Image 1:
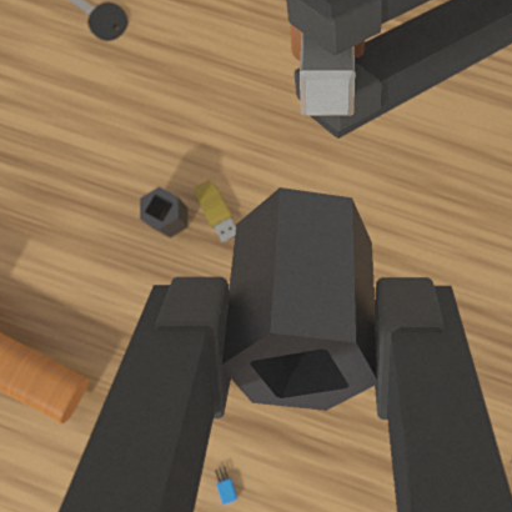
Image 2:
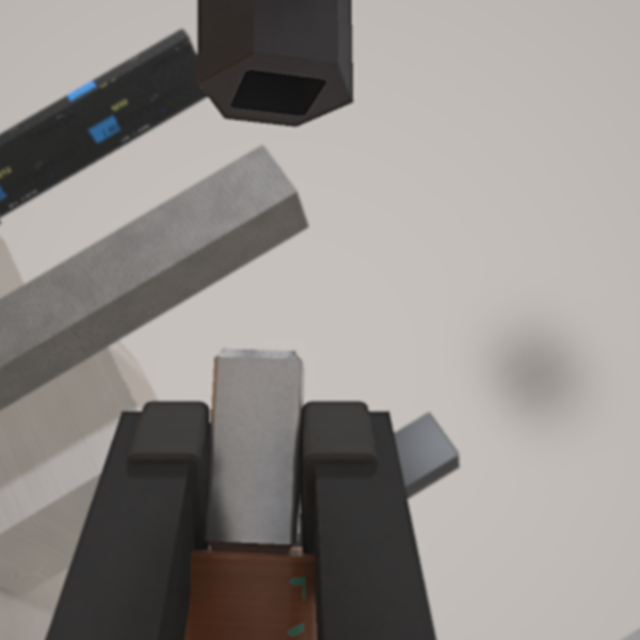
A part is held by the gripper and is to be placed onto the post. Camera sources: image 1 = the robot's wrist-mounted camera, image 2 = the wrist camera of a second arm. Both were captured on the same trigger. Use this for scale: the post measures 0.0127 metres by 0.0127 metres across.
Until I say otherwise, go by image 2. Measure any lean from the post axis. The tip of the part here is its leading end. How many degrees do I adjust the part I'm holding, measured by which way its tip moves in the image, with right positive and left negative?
-2.6°
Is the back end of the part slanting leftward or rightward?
It slants leftward.
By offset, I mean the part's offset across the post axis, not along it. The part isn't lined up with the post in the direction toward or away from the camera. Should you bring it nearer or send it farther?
Nearer
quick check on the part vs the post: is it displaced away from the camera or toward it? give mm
away from the camera, 4.0 mm
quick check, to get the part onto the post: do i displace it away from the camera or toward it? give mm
toward the camera, 4.0 mm
